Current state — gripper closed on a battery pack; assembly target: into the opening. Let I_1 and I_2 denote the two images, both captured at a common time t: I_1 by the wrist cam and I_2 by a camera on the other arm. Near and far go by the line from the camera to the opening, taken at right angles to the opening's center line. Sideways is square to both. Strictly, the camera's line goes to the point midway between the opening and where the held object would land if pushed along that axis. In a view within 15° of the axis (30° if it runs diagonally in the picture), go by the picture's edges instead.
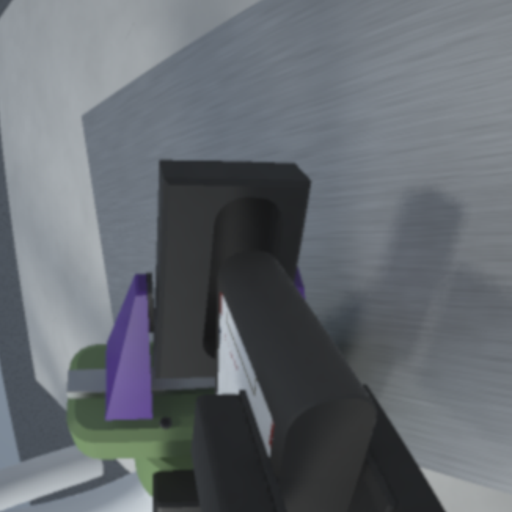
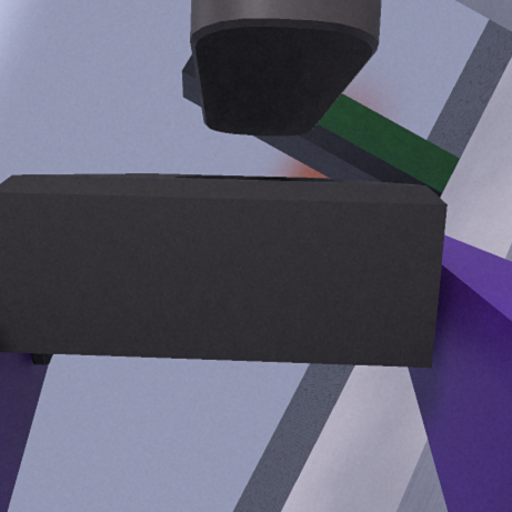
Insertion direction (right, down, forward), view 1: [-0.01, -0.50, 0.87]
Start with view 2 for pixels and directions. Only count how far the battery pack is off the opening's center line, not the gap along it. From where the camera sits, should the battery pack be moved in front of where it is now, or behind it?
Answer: behind
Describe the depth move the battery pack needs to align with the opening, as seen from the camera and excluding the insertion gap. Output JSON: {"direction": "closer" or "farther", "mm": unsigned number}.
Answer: {"direction": "farther", "mm": 11}
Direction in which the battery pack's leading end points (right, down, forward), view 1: [-0.02, -0.40, 0.92]
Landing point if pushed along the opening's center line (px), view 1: [239, 317]
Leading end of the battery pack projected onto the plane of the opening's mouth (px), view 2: [265, 178]
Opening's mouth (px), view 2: [259, 177]
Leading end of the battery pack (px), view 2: [267, 100]
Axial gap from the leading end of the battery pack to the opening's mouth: 9 mm
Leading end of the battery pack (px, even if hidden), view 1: [246, 337]
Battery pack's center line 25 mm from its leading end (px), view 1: [268, 391]
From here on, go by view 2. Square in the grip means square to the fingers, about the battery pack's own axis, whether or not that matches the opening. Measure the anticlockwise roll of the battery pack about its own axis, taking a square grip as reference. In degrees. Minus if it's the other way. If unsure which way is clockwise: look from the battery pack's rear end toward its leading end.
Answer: 4
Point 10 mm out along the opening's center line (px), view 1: [248, 307]
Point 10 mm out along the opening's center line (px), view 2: [262, 104]
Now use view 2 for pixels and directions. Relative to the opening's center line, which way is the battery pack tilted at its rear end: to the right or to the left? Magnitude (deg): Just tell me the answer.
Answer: 1° right
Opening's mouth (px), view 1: [241, 286]
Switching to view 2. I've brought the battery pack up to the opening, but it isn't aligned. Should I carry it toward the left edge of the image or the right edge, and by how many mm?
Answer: The left edge, 1 mm
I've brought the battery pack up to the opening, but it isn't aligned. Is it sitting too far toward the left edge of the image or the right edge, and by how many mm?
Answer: The right edge, 1 mm
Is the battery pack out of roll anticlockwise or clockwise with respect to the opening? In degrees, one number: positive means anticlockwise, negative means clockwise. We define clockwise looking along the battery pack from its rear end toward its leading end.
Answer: 4
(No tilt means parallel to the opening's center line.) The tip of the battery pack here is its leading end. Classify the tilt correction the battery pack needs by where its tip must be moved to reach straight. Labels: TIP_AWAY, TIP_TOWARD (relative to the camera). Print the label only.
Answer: TIP_AWAY
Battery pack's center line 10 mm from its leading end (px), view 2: [271, 14]
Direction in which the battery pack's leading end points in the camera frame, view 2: [-0.04, 0.99, 0.10]
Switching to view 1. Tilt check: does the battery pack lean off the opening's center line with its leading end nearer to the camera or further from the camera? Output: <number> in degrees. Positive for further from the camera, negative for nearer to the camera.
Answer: 6
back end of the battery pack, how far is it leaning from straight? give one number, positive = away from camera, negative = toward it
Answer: -6°
